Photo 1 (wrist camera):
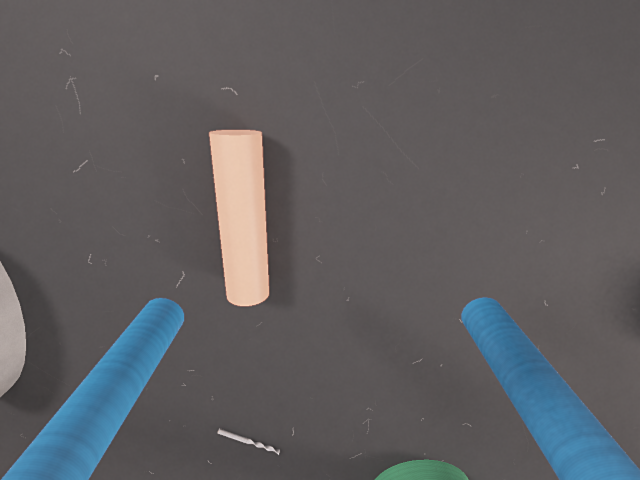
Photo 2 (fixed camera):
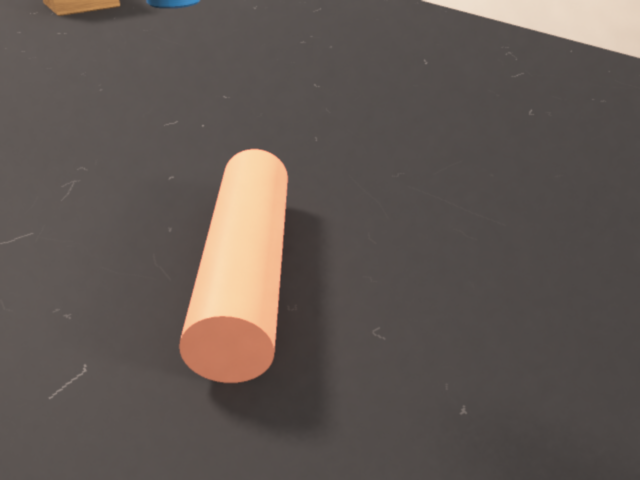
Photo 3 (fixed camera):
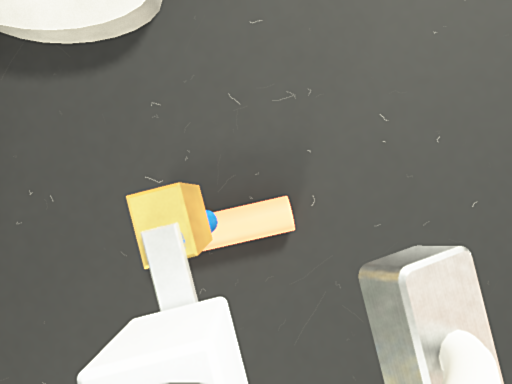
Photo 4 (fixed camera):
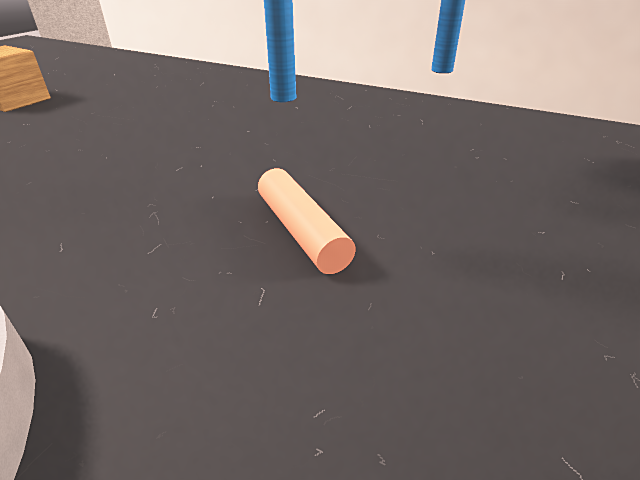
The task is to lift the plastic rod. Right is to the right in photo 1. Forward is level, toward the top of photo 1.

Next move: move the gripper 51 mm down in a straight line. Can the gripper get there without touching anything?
Yes
